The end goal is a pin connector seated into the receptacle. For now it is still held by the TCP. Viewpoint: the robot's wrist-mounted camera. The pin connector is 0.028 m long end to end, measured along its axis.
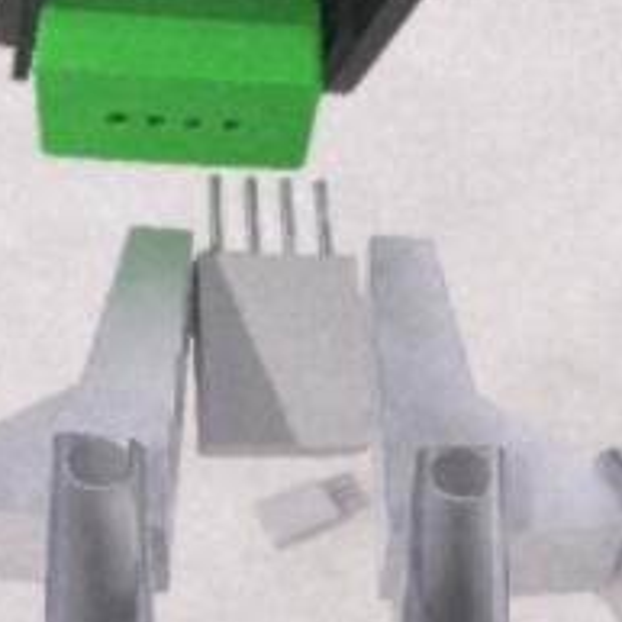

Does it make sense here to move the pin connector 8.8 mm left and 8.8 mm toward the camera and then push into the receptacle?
No. Swing the pin connector's rear end 3 degrees left and 5 degrees toward the camera, pivoting on its tip. Twist it 7 degrees counterclockwise, as seen from its rear end. Then make that move, and guide it straight in.
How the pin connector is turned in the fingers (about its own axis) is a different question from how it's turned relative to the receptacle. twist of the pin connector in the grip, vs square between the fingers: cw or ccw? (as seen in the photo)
cw
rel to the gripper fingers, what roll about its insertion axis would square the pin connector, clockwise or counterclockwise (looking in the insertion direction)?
counterclockwise
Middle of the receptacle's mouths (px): [174, 123]
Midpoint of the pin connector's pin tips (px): [267, 179]
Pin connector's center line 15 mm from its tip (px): [277, 321]
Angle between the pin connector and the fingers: 24 degrees
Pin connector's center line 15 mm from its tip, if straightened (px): [269, 316]
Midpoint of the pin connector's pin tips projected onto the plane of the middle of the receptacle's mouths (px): [267, 175]
